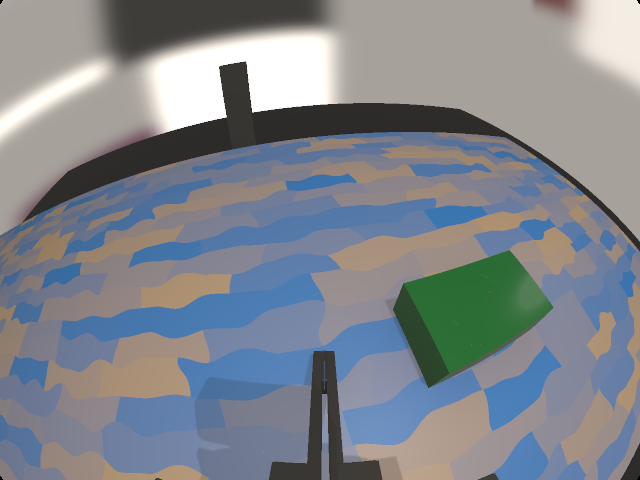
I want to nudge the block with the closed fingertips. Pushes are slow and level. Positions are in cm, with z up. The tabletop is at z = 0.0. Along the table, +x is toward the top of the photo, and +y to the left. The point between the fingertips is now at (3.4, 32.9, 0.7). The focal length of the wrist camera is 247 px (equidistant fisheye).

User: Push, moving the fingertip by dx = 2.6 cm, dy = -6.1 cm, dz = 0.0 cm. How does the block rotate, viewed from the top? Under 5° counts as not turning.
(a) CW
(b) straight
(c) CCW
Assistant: a

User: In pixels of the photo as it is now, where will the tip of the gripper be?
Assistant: (418, 312)

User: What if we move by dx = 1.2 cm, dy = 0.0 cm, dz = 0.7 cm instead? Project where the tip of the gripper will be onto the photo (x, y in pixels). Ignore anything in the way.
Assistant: (323, 332)
